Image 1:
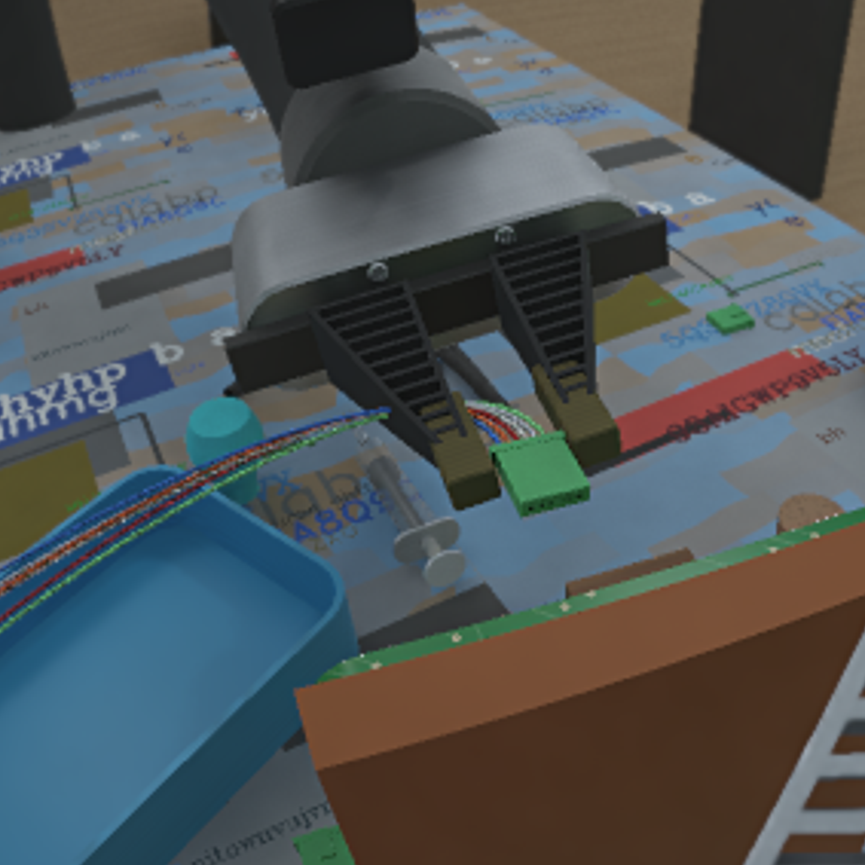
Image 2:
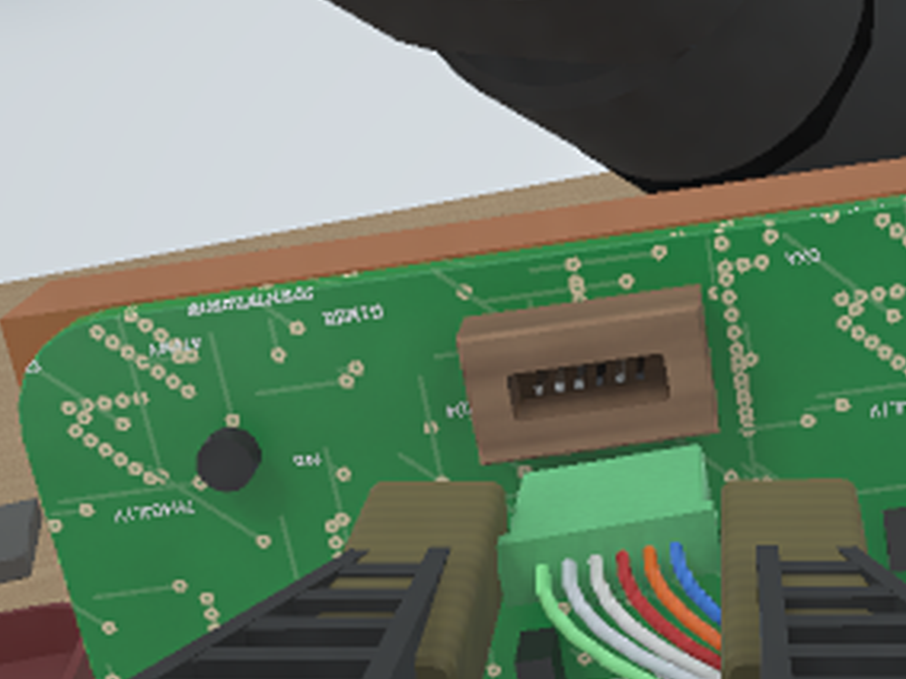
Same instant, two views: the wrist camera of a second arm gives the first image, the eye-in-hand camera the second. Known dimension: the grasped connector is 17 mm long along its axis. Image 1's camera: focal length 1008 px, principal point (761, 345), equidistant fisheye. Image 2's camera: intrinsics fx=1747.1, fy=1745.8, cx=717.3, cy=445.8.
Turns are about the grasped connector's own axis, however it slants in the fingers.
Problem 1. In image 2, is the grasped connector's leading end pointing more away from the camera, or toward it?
Away

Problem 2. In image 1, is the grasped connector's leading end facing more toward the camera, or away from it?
Toward

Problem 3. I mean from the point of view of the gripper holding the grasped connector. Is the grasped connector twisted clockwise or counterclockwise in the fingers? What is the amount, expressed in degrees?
Counterclockwise, 9°
